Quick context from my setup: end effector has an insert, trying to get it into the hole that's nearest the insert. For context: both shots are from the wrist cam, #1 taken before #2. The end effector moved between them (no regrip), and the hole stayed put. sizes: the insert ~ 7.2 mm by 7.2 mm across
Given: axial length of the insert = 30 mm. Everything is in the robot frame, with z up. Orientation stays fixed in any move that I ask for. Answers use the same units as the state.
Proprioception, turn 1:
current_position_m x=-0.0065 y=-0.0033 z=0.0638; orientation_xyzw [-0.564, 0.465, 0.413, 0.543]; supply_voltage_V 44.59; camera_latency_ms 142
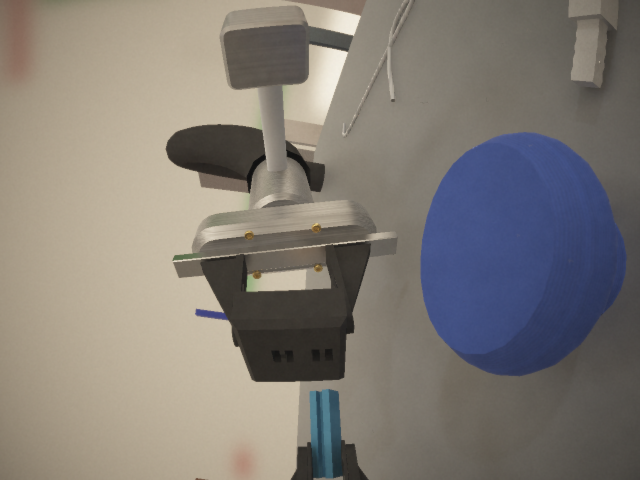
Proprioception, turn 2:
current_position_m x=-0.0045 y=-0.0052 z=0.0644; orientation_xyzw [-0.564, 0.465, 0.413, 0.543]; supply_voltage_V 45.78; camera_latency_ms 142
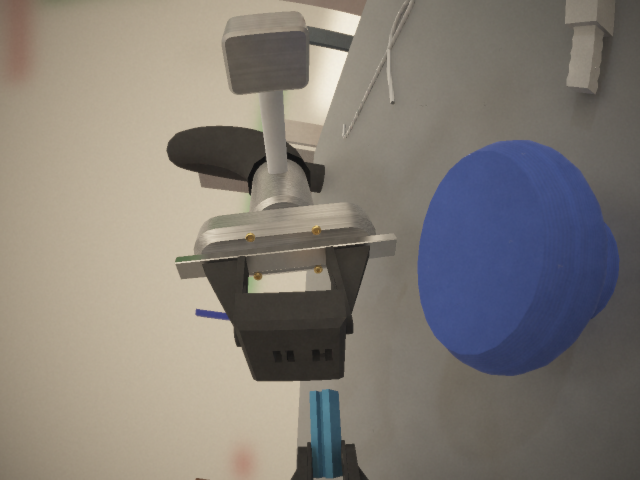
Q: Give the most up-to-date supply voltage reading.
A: 45.78 V
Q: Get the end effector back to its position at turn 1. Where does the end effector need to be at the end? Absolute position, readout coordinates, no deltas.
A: x=-0.0065 y=-0.0033 z=0.0638
